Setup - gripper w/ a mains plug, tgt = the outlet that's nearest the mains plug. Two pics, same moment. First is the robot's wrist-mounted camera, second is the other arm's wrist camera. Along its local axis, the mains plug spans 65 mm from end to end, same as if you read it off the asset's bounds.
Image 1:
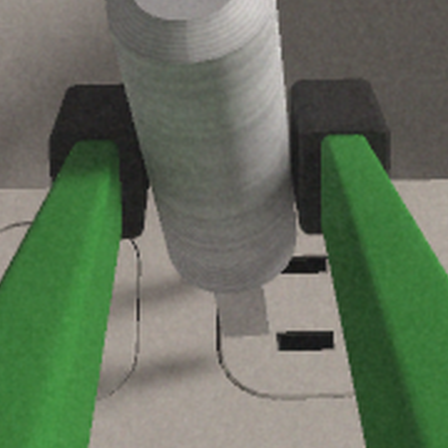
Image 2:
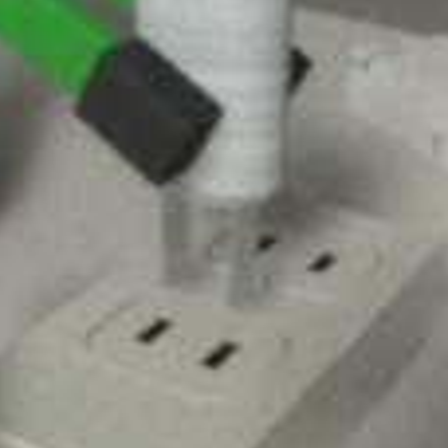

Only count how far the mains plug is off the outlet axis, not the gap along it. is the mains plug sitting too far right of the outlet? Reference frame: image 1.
no

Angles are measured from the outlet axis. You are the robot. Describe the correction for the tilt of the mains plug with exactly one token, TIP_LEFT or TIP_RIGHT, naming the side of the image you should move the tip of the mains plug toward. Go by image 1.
TIP_LEFT

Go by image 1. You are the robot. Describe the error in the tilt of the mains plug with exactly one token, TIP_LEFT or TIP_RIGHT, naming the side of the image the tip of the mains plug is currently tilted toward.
TIP_RIGHT

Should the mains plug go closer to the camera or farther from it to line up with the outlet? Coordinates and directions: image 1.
Farther

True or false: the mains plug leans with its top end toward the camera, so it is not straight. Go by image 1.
True

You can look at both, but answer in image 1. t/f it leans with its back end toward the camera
true
